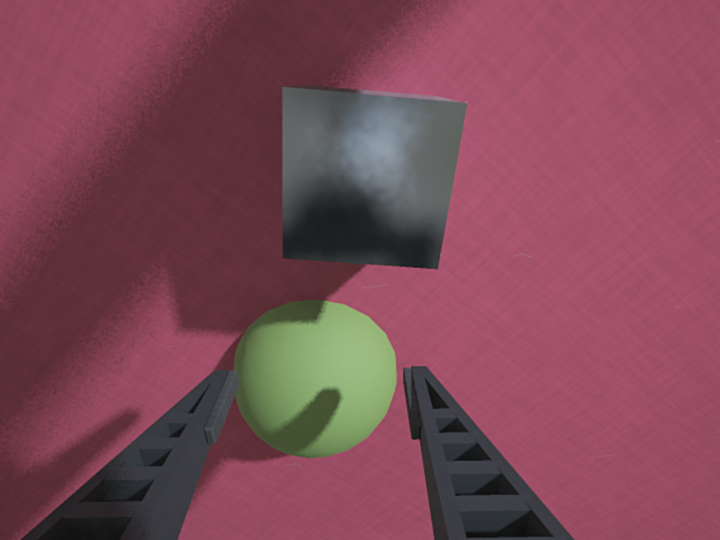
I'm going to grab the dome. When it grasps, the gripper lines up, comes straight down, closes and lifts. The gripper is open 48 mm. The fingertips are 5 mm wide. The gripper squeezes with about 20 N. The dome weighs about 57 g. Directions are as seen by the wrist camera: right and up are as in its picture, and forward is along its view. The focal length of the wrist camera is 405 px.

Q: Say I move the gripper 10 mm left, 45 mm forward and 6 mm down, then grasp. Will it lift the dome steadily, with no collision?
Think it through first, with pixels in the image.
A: Open fingertips: (246, 360) and (365, 358)
Their height above the table: 12 mm
Way in: a finger hits the dome at (367, 382).
Answer: No

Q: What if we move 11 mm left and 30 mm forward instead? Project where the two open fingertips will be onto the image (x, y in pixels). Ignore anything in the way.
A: (233, 354) and (364, 352)

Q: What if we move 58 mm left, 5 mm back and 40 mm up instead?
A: (28, 239) and (198, 235)

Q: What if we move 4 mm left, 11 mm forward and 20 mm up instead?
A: (236, 305) and (387, 302)
